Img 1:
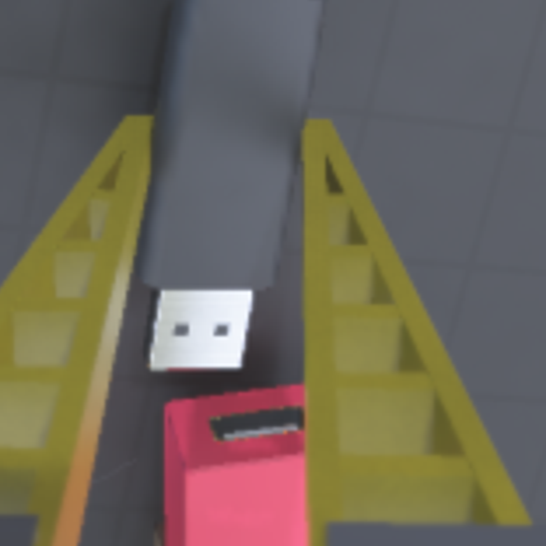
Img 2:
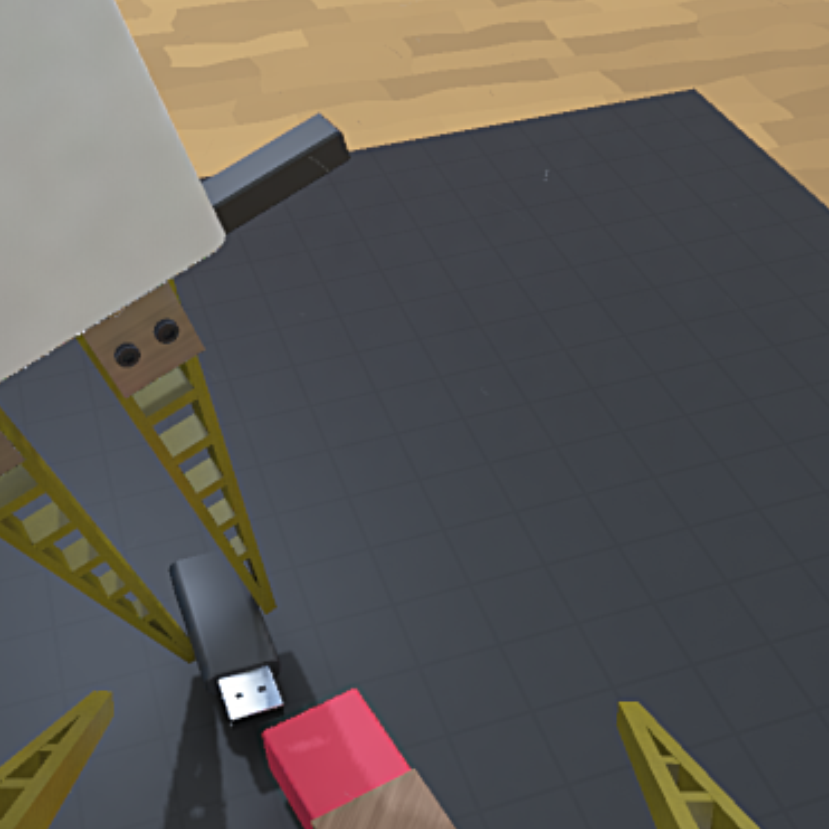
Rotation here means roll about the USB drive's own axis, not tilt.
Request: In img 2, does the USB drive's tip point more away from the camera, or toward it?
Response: toward
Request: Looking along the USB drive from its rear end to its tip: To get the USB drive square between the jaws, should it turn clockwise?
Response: yes
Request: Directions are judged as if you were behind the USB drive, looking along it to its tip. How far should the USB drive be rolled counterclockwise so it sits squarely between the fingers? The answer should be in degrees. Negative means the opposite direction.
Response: -17
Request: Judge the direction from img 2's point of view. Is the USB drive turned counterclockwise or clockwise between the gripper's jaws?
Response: clockwise
